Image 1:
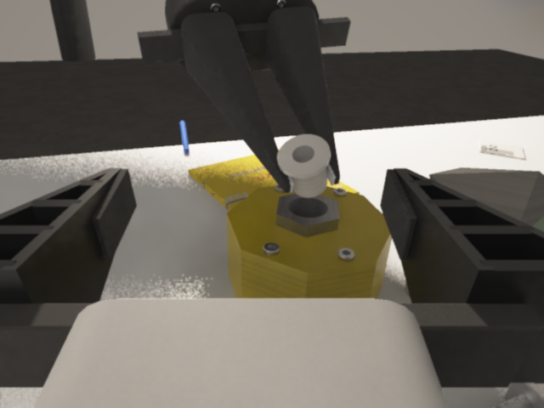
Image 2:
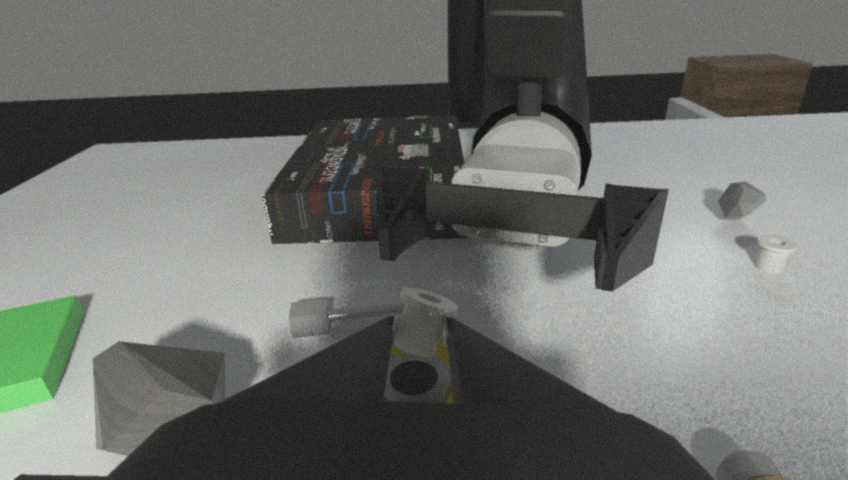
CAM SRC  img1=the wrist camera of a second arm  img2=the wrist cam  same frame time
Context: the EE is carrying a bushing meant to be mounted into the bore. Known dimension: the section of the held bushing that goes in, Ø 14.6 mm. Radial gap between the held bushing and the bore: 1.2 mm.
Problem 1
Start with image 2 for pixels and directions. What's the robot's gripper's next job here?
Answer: Tilt the bushing's top 21 degrees left and 20 degrees toward the camera, pivoting on its lower end. Shift the bushing 1.3 mm toward the camera. Then slide it straight in.
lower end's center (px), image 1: [309, 182]
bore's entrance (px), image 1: [307, 207]
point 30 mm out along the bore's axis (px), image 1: [313, 140]
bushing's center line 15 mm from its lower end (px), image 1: [304, 158]
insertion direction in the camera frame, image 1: [-0.03, 0.87, 0.50]
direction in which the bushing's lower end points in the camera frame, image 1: [0.21, 0.56, 0.80]
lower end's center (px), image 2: [413, 347]
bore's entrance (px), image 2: [413, 377]
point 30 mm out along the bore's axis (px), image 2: [409, 306]
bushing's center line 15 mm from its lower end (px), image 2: [427, 305]
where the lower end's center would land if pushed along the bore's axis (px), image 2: [415, 374]
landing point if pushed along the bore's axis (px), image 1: [307, 208]
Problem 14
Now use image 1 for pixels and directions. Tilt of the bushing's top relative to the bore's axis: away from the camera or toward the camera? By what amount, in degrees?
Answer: toward, 27 degrees
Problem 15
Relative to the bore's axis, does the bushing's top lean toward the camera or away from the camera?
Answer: toward
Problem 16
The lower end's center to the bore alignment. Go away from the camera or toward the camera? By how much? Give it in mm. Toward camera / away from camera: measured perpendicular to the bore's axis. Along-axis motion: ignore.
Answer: away, 1.5 mm
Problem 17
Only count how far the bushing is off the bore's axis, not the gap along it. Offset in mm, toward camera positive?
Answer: 1.5 mm
